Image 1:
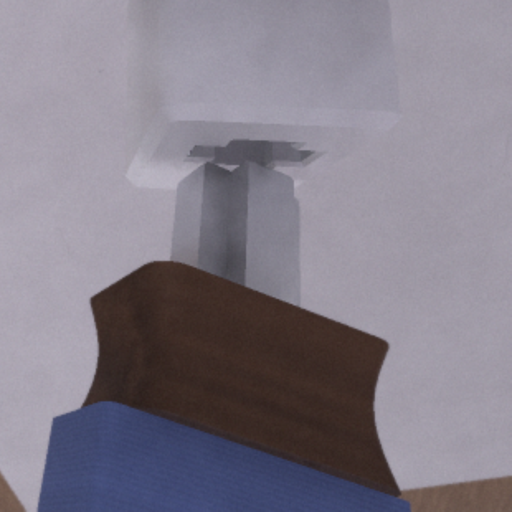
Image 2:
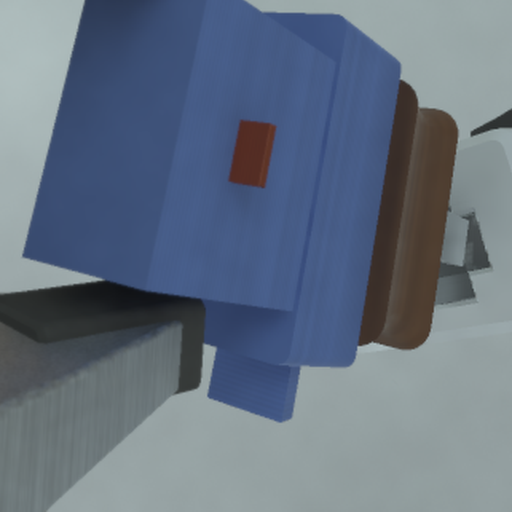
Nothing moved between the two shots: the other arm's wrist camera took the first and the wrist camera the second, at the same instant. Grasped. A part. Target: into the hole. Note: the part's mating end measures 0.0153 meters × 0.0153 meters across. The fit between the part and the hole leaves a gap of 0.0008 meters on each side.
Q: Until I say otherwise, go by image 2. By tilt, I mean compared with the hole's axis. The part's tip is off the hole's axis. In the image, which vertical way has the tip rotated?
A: Down
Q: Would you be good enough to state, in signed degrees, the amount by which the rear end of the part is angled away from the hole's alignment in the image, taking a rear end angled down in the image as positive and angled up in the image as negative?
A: -9.4°
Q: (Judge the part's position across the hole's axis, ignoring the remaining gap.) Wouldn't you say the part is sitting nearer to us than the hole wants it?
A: Yes
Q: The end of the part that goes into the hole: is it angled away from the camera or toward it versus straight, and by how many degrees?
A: Away from the camera, 17.7°
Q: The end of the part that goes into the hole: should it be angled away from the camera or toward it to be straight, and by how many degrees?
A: Toward the camera, 17.7°
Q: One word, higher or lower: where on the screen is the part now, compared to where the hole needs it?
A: higher
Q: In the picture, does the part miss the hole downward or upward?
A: It misses upward in the picture.
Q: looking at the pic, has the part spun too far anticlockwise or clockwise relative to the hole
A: clockwise
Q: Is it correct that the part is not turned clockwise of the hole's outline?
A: No
